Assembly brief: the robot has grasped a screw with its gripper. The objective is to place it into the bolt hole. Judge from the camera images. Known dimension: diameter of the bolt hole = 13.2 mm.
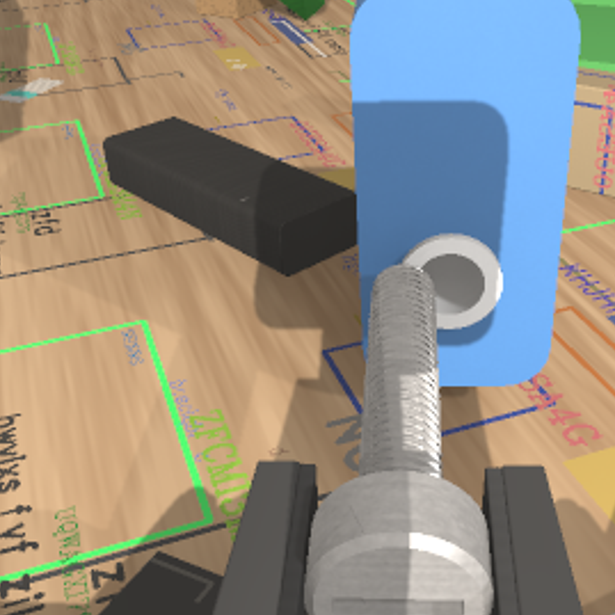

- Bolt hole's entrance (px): [449, 285]
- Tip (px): [403, 290]
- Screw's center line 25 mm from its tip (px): [402, 368]
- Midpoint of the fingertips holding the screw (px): [400, 492]
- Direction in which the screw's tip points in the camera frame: [0.03, -0.57, 0.82]
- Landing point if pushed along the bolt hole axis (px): [403, 283]
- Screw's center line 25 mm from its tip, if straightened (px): [402, 368]
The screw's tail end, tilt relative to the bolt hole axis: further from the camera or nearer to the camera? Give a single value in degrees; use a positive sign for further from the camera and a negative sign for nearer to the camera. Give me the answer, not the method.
0
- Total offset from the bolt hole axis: 8.7 mm
